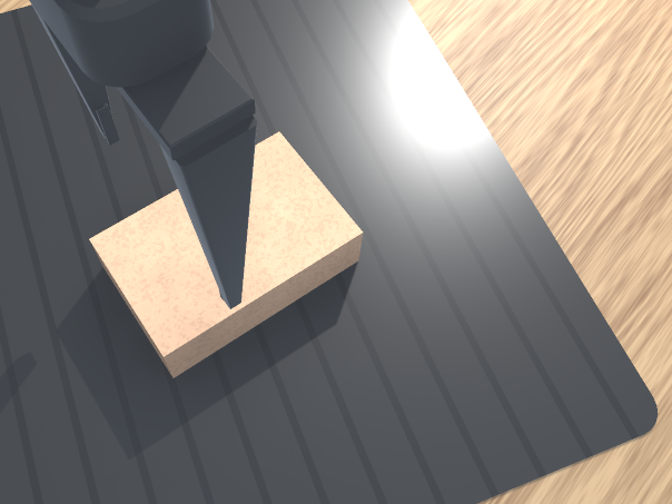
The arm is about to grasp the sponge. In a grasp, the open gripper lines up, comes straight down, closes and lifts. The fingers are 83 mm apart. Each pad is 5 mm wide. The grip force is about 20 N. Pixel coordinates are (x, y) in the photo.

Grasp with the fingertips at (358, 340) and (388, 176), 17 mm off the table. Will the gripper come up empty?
Yes.
